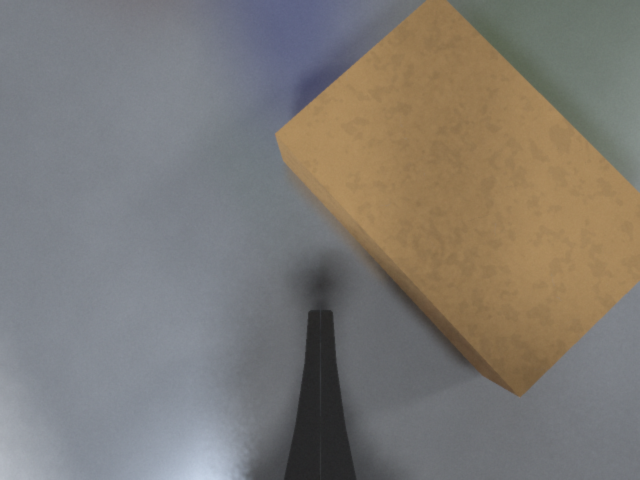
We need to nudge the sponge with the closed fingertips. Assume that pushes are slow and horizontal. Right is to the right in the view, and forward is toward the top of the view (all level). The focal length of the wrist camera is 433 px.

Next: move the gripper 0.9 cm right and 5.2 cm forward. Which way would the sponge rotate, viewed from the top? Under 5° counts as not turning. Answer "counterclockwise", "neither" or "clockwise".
clockwise
